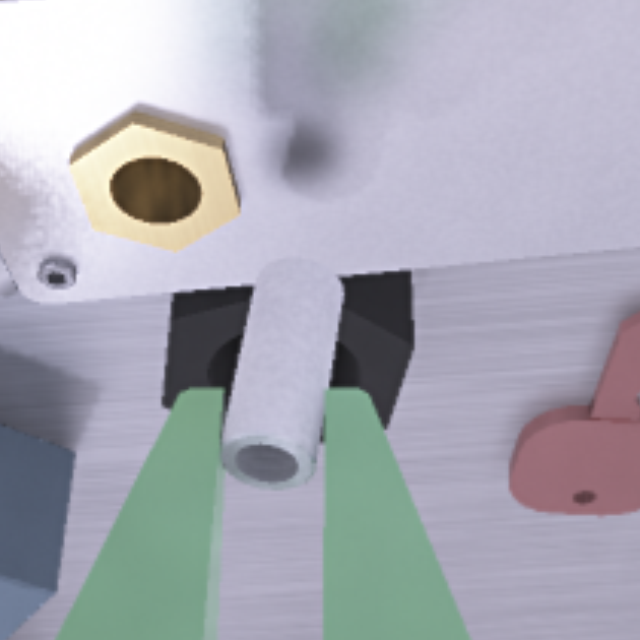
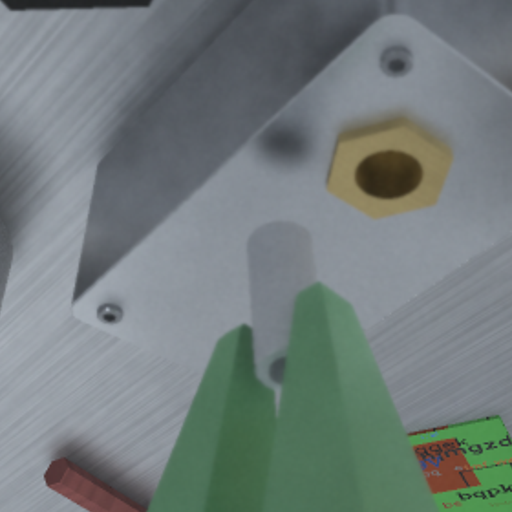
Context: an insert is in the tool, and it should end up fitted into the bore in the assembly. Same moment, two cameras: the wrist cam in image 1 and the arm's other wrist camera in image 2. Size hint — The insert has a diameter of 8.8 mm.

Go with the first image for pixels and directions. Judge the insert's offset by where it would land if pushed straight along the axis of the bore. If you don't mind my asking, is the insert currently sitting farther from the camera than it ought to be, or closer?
farther
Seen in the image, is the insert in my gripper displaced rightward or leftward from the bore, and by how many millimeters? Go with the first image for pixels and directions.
Rightward, 14.9 mm
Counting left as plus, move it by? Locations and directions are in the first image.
14.9 mm
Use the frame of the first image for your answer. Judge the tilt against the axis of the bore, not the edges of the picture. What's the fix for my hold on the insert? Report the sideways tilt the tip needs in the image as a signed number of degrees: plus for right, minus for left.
-7°
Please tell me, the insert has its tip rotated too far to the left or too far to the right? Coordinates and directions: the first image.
Too far to the right.
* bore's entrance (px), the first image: (155, 191)
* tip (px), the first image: (299, 288)
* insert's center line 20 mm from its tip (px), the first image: (269, 449)
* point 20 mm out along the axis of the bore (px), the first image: (138, 345)
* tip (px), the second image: (280, 245)
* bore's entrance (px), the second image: (388, 175)
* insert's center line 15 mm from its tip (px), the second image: (288, 329)
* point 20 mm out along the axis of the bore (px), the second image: (394, 291)
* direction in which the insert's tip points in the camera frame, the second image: [-0.10, -0.74, 0.67]
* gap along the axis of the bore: 7.9 mm
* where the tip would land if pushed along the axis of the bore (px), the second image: (281, 202)
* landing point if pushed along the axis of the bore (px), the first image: (300, 231)
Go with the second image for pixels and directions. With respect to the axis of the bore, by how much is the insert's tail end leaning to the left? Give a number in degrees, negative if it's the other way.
-6
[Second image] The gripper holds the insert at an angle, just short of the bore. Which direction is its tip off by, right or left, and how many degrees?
Left, 6 degrees
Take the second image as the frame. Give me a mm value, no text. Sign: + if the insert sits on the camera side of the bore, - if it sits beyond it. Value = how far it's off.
-5.1
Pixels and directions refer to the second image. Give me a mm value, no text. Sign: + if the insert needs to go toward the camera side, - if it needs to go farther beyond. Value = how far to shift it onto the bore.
5.1
